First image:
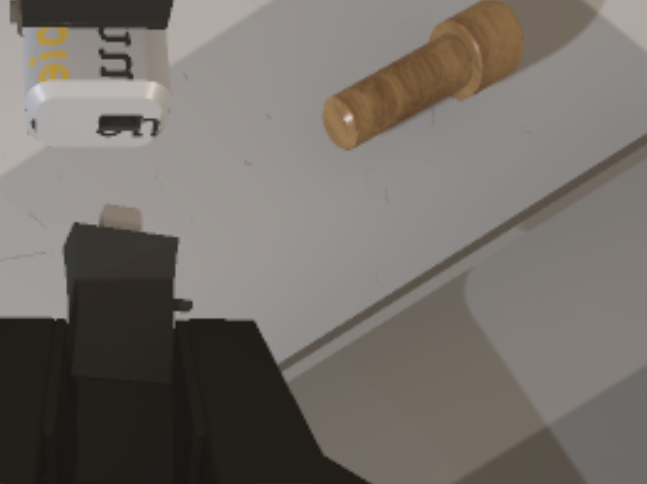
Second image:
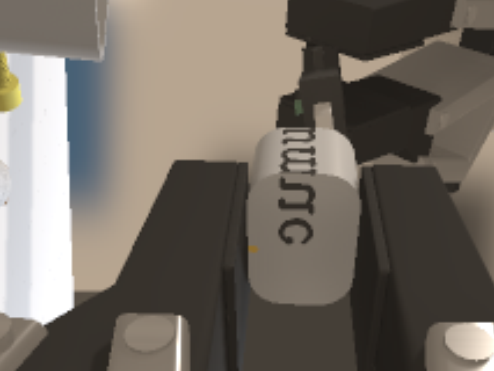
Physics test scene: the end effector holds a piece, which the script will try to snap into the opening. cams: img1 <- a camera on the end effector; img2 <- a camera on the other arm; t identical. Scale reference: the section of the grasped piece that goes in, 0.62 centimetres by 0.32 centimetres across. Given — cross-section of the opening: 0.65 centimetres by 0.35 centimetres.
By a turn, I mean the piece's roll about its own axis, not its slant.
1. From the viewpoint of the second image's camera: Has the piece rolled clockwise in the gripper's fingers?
No

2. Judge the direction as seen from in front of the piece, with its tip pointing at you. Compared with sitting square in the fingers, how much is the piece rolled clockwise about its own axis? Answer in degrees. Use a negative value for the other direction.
-15.0
